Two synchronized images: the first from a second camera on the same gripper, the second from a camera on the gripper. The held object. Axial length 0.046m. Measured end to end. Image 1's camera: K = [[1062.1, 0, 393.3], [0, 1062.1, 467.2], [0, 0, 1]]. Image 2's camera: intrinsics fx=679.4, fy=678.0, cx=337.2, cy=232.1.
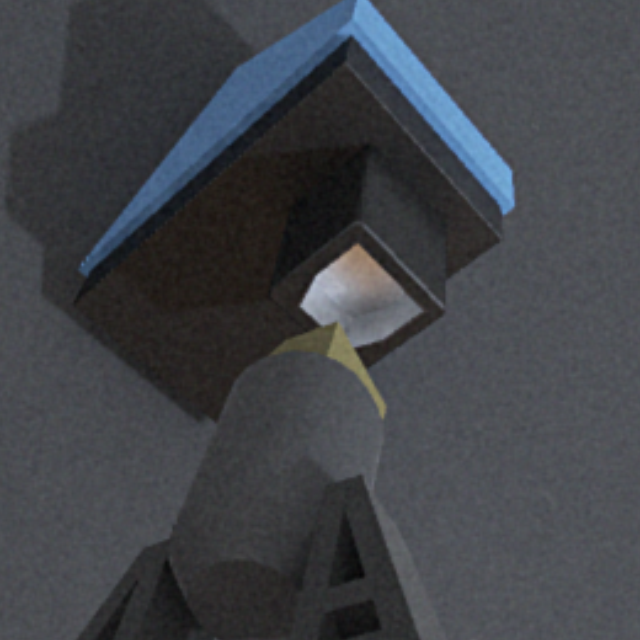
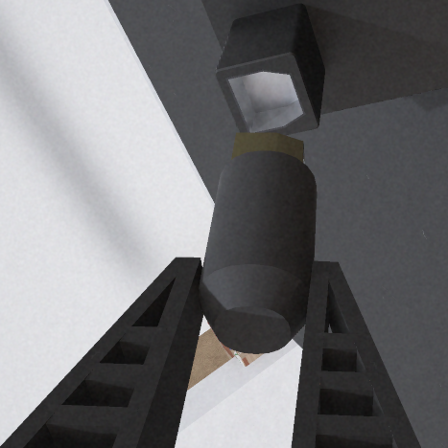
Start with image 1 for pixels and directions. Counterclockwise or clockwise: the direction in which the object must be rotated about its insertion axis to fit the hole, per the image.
counterclockwise
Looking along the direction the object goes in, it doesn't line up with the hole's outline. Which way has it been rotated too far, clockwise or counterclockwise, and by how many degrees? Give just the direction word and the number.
clockwise 15
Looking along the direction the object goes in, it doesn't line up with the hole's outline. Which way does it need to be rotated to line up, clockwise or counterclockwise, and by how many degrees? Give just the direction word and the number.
counterclockwise 15
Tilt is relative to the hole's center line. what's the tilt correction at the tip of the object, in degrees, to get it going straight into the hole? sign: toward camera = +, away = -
+3°
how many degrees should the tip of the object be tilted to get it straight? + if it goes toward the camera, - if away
+3°
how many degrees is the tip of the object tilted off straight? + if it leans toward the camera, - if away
-3°
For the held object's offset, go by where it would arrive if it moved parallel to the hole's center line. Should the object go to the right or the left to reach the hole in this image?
The right
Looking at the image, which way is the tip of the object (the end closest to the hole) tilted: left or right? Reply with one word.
right
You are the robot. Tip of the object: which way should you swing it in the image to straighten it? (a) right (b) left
b
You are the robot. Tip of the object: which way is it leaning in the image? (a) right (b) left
a
